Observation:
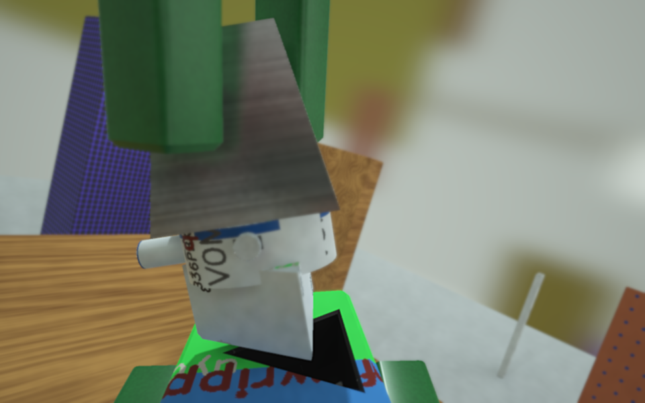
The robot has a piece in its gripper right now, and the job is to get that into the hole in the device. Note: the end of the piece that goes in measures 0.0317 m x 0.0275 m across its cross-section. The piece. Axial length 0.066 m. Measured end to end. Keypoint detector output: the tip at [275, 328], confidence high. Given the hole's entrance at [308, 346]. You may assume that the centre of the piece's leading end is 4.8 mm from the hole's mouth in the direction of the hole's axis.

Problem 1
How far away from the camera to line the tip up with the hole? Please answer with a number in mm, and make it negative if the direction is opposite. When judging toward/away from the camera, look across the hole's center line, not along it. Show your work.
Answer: Tip at [275, 328], hole at [308, 346]
Gap along the axis ≈ 4.8 mm
Pushed straight in, it lands at [276, 346]
Its miss has a component of 2.4 px farther from the camera
Scale that way ≈ 2.4 px/mm
Offset = 2.4 / 2.4 = 1.0 mm
=> -1.0
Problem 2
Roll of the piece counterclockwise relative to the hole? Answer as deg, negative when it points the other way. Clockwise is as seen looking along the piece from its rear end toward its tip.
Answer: -5
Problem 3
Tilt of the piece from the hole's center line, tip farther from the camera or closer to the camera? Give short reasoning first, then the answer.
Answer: If it were straight, the piece would be seen about 60° from end-on
It's seen about 63° from end-on
Its rear end leans 63 - 60 = 3° farther from the camera, so its tip points closer to the camera
=> Closer
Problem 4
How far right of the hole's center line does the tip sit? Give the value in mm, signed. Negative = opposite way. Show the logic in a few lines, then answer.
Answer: Tip at [275, 328], hole at [308, 346]
Gap along the axis ≈ 4.8 mm
Pushed straight in, it lands at [276, 346]
Its miss has a component of 32.0 px left
Scale that way ≈ 4.22 px/mm
Offset = 32.0 / 4.22 = 7.6 mm
=> -7.6
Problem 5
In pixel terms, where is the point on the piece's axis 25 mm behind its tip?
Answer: [256, 226]
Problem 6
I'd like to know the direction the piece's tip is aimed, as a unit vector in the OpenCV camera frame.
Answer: [0.15, 0.97, 0.18]
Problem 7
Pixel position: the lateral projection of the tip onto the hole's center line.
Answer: [307, 328]
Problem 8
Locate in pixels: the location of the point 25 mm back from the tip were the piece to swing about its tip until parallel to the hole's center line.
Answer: [270, 225]
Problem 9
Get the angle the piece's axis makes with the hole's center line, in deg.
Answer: 8
